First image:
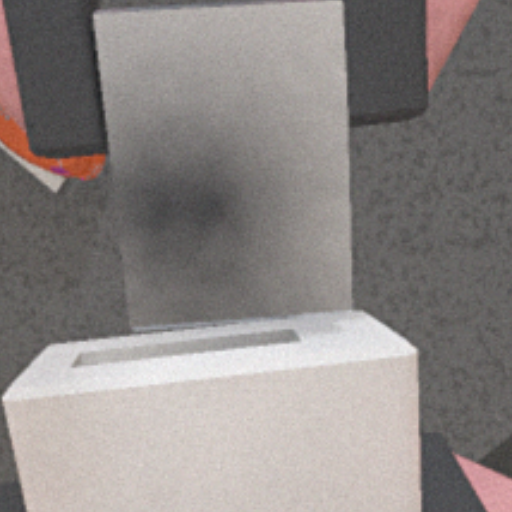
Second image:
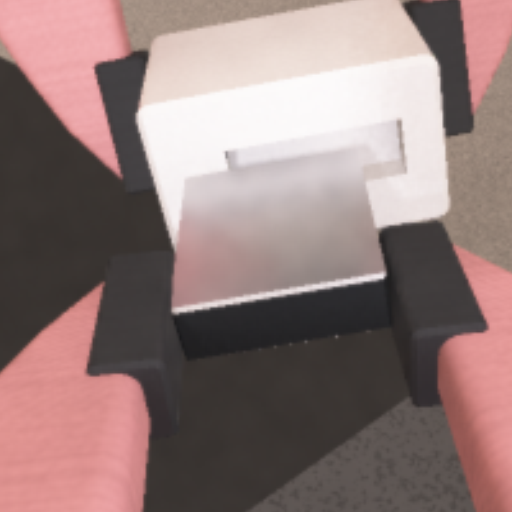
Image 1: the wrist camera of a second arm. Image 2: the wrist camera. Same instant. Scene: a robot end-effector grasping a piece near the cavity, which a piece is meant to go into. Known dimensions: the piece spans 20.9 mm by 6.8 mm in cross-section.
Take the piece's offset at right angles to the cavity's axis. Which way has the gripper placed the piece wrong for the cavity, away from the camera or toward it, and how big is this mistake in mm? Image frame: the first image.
Away from the camera, 1.1 mm.

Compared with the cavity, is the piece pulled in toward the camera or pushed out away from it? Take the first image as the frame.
Pushed out

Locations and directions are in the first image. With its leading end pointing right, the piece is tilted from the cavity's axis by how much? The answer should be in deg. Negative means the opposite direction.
-2

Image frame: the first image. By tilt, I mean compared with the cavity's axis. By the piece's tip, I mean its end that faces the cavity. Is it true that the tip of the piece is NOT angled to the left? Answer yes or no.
no

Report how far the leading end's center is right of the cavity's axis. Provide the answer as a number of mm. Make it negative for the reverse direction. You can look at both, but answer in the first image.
5.5

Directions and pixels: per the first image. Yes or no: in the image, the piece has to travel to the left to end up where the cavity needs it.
Yes

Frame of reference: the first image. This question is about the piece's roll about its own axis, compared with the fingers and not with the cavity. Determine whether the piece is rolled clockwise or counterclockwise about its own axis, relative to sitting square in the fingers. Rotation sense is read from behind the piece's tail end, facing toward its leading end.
Counterclockwise

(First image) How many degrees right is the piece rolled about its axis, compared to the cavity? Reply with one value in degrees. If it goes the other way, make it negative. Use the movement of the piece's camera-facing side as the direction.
1

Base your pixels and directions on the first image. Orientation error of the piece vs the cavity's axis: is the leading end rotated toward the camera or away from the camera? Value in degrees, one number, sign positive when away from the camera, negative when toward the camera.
-2

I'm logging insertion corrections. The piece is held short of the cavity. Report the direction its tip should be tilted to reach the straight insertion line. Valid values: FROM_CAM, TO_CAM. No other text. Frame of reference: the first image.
FROM_CAM
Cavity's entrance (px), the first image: [186, 347]
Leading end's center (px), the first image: [240, 319]
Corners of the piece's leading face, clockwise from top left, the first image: [135, 323], [339, 307], [352, 314], [130, 332]
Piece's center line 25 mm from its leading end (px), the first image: [219, 26]
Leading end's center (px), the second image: [275, 185]
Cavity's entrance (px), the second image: [317, 162]
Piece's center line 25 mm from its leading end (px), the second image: [283, 313]
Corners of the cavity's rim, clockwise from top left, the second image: [224, 151], [401, 118], [407, 173], [236, 204]
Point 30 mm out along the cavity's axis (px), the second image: [348, 305]
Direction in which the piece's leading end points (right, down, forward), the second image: [-0.06, -0.57, 0.82]
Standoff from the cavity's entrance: 2.0 mm
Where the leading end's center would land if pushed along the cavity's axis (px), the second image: [274, 178]
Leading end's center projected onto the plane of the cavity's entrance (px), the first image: [242, 339]
